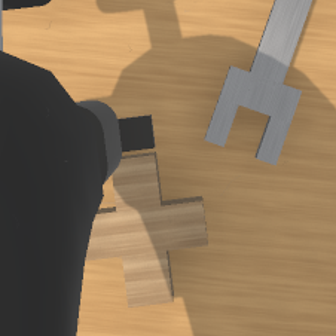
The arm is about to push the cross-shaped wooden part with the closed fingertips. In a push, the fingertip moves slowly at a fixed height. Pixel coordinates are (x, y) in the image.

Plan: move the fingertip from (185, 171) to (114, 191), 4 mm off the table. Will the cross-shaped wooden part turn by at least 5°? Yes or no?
Yes
